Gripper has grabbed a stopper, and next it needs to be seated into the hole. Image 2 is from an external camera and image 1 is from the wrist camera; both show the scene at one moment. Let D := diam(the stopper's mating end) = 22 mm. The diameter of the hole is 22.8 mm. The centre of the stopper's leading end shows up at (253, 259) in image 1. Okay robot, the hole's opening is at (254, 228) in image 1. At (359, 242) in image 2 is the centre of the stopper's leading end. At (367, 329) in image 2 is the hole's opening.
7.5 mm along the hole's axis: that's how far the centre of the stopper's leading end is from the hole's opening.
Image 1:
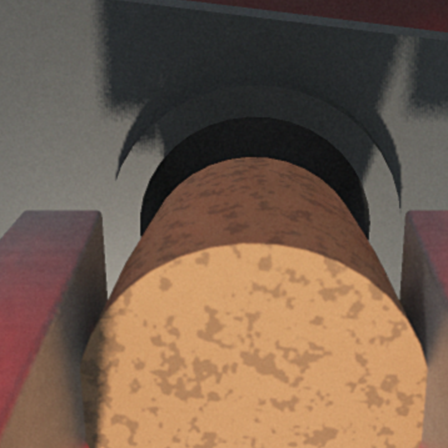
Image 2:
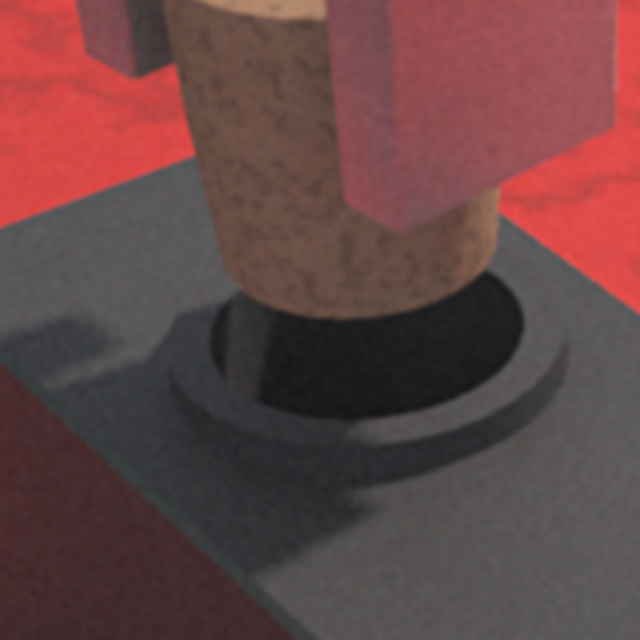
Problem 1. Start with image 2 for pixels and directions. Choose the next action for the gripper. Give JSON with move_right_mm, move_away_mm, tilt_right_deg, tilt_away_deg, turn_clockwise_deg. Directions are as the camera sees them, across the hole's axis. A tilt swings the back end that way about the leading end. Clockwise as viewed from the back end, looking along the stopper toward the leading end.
{"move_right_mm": -0.1, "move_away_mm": 0.1, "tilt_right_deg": 0, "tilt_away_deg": 0, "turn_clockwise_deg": 0}
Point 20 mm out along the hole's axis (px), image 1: (254, 323)
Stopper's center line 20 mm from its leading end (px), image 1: (253, 372)
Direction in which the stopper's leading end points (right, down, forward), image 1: [0.00, -0.38, 0.93]
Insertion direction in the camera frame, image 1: [0.00, -0.38, 0.93]
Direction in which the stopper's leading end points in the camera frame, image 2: [0.01, 0.81, 0.59]
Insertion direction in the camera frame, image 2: [0.00, 0.81, 0.59]
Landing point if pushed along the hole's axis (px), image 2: (368, 330)
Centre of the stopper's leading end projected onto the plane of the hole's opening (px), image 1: (253, 228)

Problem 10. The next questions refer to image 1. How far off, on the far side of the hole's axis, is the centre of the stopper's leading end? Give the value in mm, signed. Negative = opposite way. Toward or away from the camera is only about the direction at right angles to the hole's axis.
0.0
